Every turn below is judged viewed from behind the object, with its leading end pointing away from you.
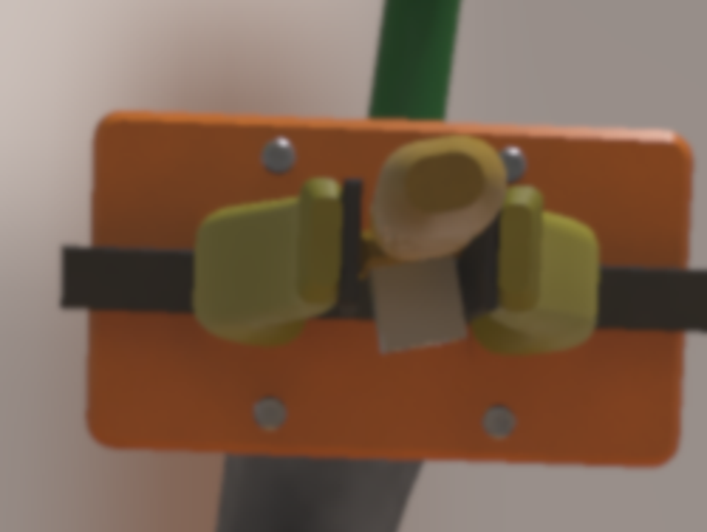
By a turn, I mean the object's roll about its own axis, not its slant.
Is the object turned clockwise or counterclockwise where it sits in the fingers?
clockwise
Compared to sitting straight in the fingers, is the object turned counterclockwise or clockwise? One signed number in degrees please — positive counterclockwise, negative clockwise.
-12
